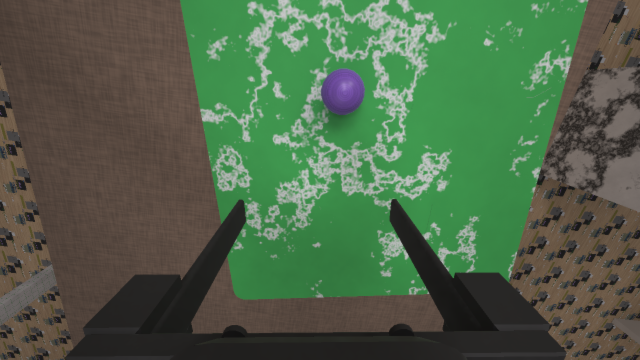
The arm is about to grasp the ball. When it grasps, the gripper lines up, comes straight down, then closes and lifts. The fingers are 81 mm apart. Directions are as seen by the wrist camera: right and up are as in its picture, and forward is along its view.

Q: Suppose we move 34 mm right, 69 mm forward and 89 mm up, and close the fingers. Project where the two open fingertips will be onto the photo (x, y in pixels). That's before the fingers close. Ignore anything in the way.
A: (310, 93) and (407, 93)

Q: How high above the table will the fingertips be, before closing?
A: 21 mm

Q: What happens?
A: It's held firmly, and lifts cleanly.

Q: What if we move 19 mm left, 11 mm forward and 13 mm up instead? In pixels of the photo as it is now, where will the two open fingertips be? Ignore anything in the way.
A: (218, 187) and (352, 186)

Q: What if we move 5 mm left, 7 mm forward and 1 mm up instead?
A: (240, 207) and (378, 207)

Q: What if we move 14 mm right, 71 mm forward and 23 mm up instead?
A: (287, 173) and (383, 173)

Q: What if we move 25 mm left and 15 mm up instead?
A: (200, 184) and (345, 184)
